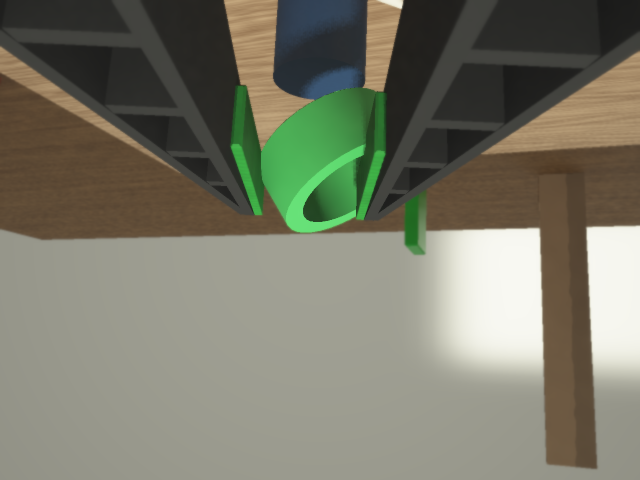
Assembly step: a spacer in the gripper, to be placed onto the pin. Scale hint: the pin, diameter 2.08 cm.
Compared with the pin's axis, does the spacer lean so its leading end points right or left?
Left
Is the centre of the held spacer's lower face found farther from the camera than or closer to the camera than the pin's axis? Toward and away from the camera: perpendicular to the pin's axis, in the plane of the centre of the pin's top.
Closer
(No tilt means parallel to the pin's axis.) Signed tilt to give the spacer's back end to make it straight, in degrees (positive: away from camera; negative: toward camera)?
+13.2°
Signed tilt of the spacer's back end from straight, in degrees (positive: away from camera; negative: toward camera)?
-13.2°
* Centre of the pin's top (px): (319, 80)
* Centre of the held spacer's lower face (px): (321, 140)
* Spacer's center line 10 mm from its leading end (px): (345, 177)
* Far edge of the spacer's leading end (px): (326, 173)
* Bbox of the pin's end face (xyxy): [272, 57, 365, 100]
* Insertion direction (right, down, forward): [0.04, -0.98, 0.19]
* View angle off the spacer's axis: 61.7°
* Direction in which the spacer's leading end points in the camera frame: [-0.48, -0.81, 0.34]
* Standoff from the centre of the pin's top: 1.68 cm
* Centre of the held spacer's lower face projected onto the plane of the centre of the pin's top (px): (325, 65)
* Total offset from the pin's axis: 0.70 cm
